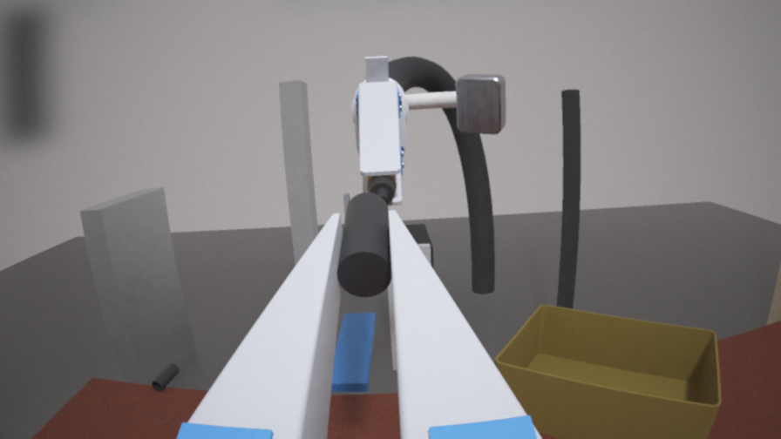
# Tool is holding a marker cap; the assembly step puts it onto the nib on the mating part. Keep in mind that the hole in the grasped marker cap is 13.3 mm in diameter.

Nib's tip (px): (382, 199)
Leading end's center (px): (367, 211)
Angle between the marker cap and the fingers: 1 deg
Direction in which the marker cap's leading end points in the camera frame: [-0.03, -0.43, 0.90]
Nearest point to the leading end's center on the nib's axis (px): (382, 211)
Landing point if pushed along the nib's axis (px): (368, 199)
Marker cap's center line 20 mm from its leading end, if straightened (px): (366, 235)

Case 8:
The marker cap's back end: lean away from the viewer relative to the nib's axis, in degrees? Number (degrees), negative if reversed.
0
